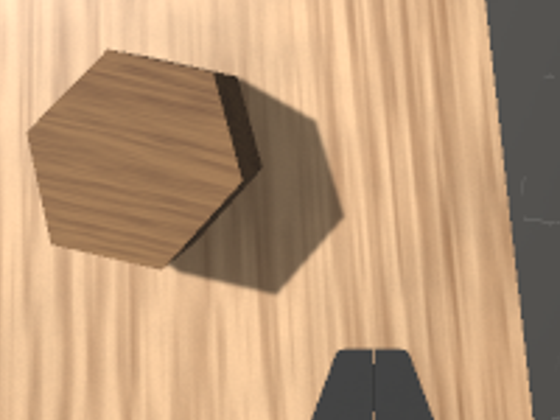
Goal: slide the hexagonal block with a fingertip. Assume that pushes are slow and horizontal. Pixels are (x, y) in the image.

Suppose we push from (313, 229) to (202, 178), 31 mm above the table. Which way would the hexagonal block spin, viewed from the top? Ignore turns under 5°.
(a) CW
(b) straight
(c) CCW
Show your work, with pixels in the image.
In the image, it goes mostly left.
The center of mass is at (154, 151). Projected to the push's height, it's at (143, 154).
The push's line passes through the center of mass.
Pushing left, through the center of mass, slides it with almost no turn.
Answer: b
